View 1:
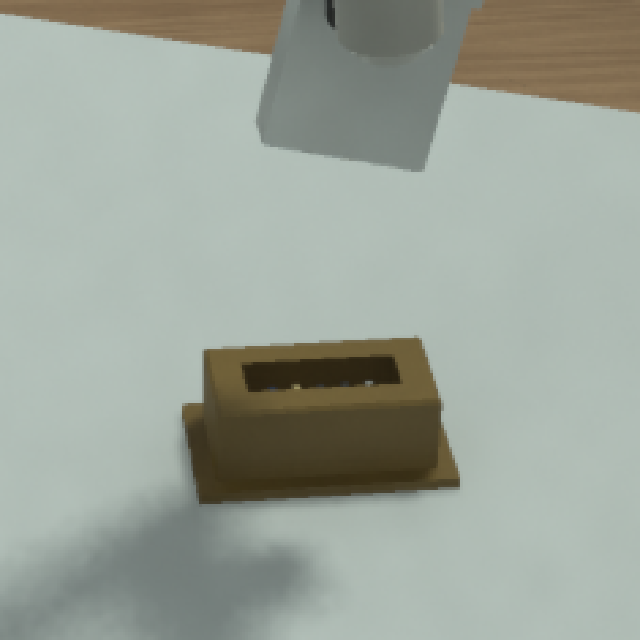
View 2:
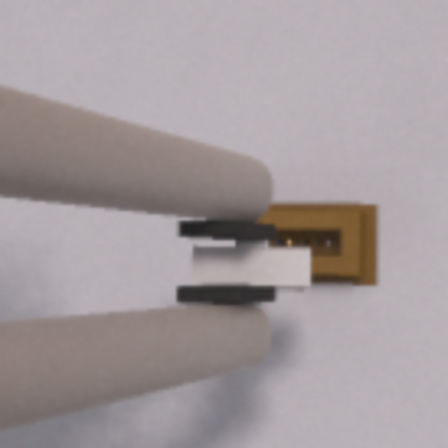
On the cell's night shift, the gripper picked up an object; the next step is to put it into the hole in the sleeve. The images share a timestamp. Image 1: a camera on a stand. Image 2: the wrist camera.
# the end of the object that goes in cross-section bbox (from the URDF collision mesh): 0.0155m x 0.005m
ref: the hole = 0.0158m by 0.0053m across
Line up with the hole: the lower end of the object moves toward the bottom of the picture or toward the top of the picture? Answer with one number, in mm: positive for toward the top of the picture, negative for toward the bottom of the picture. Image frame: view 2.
6
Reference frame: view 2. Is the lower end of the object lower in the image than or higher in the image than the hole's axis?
Lower
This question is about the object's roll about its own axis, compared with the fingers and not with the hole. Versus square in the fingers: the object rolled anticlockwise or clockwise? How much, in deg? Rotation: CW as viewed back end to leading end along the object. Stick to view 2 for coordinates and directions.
0.6 degrees clockwise
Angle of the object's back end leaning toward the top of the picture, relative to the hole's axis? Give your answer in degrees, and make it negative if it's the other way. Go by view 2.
4.8
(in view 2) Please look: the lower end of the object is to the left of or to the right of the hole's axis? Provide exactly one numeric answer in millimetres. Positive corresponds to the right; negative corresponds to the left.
0
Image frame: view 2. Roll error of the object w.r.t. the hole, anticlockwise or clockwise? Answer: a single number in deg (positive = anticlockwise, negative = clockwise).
0.0
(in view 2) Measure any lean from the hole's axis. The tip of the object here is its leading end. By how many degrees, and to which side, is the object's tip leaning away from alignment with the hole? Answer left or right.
13.5 degrees, left
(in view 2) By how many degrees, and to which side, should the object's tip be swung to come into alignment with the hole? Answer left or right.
13.5 degrees, right
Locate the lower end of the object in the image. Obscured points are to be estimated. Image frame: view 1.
[338, 149]
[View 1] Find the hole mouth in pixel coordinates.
[321, 373]
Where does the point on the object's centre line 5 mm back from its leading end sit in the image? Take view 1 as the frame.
[352, 99]
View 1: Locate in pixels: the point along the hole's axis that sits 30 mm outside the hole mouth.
[332, 108]
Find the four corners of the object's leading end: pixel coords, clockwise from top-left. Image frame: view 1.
[254, 124], [412, 152], [422, 174], [261, 146]
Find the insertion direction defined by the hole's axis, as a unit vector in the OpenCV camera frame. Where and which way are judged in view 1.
[-0.01, 0.79, 0.61]
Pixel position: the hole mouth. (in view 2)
[300, 242]
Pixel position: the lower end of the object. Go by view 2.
[256, 275]
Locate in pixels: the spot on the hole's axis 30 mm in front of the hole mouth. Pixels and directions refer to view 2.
[257, 238]
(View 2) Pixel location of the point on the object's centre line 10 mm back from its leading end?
[254, 270]
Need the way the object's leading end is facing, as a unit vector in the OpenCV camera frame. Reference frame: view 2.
[-0.12, 0.06, 0.99]
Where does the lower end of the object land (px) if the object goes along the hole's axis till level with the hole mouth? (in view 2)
[298, 274]
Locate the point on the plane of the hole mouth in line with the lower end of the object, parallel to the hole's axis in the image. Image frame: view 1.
[327, 407]
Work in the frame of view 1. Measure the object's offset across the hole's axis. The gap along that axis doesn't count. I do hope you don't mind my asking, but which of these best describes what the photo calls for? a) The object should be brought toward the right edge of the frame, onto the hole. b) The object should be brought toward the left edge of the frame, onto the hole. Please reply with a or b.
b
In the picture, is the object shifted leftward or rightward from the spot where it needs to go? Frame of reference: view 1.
It's shifted rightward.
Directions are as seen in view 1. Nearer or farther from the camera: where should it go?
farther
